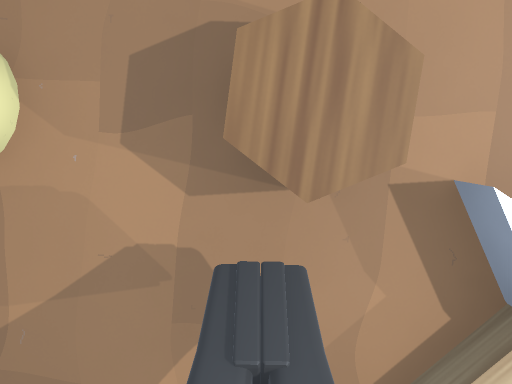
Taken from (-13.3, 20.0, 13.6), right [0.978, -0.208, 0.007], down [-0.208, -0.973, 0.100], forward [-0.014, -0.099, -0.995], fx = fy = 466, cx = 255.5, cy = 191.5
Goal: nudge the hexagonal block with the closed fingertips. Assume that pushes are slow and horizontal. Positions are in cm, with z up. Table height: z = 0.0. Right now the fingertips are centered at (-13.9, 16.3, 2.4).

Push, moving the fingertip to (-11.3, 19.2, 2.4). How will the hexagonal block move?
It slides, and turns counterclockwise by about 25° (seen from above).
